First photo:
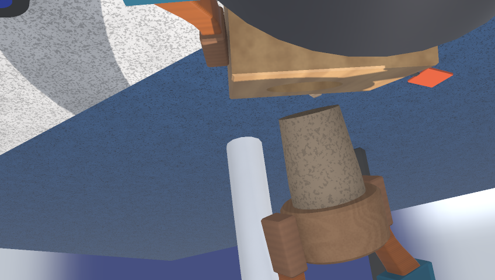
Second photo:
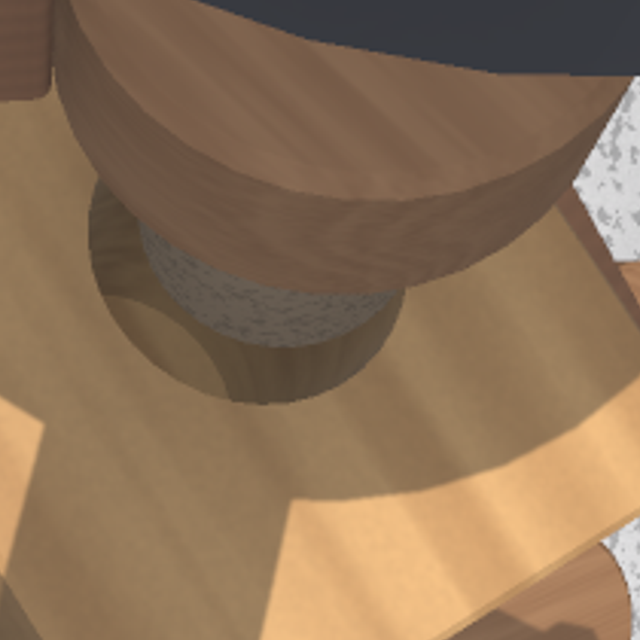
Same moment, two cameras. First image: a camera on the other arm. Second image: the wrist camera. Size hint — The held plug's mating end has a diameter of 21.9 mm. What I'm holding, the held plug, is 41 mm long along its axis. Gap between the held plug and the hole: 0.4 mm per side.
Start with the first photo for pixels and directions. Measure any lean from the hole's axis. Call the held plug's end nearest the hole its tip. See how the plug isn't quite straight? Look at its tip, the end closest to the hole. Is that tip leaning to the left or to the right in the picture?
Left
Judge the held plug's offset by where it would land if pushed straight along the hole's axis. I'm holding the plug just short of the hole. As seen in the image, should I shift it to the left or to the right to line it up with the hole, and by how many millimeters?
To the left, 0.8 mm
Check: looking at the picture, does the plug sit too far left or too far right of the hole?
Too far right
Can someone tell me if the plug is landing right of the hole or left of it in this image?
It's landing right of it.
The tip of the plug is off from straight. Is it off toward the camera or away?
toward
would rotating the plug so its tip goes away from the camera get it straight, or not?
yes
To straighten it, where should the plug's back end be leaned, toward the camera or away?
It should be leaned toward the camera.
